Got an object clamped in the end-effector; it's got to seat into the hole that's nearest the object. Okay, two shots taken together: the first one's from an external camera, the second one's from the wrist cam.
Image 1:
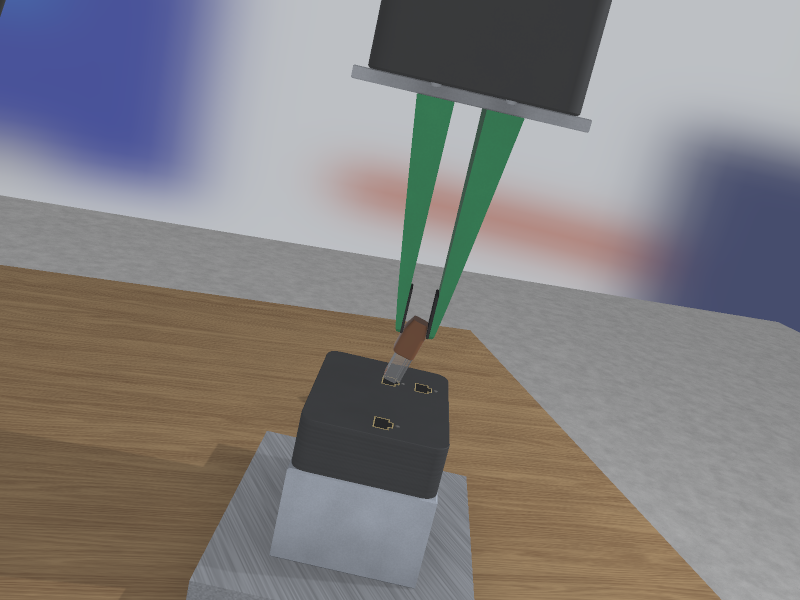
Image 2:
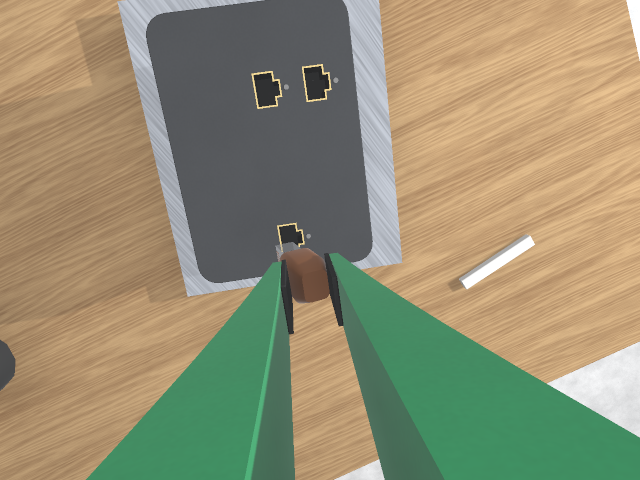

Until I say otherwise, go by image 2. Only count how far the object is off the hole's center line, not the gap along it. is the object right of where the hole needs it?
no
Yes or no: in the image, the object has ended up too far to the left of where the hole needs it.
Yes
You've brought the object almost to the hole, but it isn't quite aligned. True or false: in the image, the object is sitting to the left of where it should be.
True
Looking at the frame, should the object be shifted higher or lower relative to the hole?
Higher
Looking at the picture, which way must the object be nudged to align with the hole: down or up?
Up
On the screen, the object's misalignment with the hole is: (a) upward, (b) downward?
(b) downward
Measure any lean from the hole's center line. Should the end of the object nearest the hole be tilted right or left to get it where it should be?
right
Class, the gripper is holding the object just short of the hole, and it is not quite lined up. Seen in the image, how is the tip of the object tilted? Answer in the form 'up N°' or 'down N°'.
down 1.8°
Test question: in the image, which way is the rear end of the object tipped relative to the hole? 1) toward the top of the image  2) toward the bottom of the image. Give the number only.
1
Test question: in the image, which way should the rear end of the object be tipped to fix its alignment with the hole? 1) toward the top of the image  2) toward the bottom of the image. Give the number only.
2
